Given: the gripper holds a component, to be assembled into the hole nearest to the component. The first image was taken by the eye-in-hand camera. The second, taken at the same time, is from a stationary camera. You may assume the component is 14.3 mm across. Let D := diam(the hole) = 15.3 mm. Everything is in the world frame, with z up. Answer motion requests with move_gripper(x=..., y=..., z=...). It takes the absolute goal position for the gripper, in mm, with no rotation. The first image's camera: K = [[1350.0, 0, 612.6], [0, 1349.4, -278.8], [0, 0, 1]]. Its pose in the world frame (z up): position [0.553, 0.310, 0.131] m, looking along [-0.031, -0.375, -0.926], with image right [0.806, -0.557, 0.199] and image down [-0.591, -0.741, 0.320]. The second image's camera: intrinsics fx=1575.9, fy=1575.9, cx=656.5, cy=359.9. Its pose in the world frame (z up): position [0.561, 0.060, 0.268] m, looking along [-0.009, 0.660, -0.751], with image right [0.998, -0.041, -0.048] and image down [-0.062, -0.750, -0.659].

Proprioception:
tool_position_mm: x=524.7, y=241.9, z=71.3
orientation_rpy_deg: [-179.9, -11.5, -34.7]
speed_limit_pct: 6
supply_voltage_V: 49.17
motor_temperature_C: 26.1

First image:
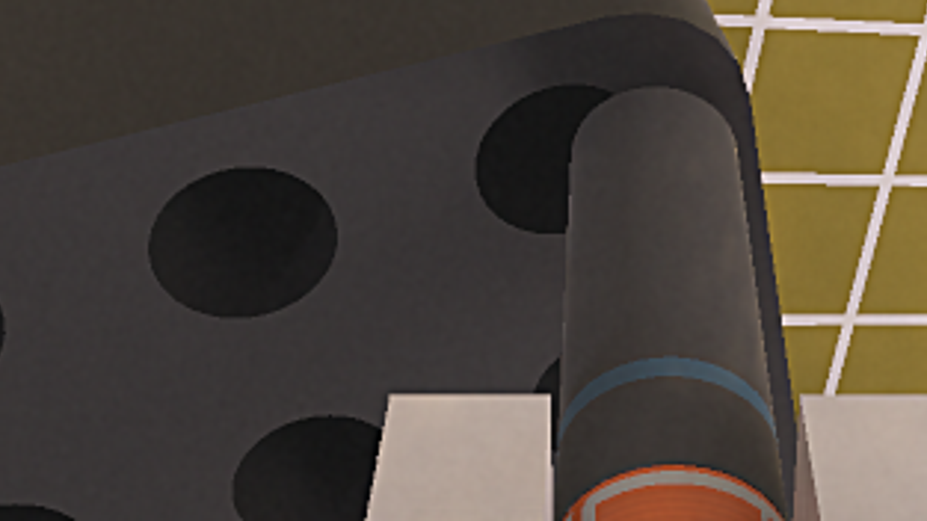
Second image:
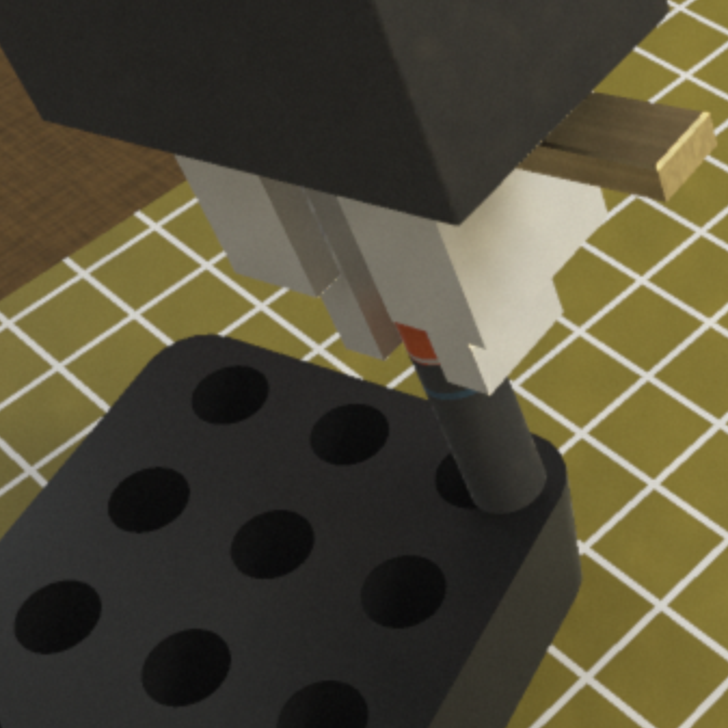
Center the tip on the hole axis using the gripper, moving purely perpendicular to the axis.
move_gripper(x=518.1, y=245.9, z=71.3)
